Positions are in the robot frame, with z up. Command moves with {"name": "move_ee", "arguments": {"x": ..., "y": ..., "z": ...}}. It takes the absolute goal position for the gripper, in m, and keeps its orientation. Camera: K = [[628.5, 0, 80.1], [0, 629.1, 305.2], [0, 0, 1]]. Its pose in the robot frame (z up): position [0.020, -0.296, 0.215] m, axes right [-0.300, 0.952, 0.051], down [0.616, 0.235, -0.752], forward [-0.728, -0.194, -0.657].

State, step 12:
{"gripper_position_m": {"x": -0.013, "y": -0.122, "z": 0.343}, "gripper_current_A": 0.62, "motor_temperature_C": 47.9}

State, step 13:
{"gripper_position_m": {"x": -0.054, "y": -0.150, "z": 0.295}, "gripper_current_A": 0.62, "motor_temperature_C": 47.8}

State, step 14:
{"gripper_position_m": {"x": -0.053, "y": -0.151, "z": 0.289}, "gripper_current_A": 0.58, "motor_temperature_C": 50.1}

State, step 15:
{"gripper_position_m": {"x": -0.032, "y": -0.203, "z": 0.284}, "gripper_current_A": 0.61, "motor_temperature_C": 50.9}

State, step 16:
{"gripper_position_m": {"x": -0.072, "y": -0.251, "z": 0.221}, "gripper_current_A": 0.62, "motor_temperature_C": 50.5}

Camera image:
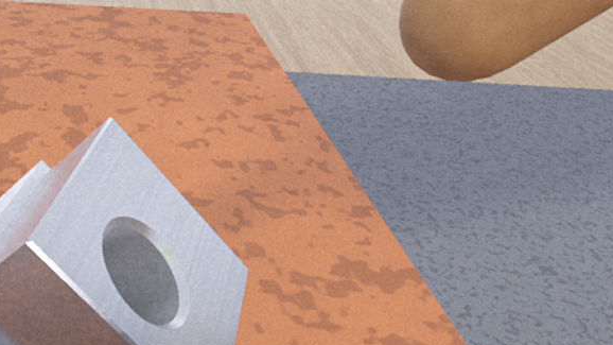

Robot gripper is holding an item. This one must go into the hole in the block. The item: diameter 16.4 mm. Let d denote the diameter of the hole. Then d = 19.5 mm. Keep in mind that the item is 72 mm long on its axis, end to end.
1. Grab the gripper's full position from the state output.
{"x": -0.072, "y": -0.251, "z": 0.221}
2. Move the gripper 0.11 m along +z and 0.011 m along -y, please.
{"name": "move_ee", "arguments": {"x": -0.072, "y": -0.262, "z": 0.331}}
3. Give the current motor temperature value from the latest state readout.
50.5 C
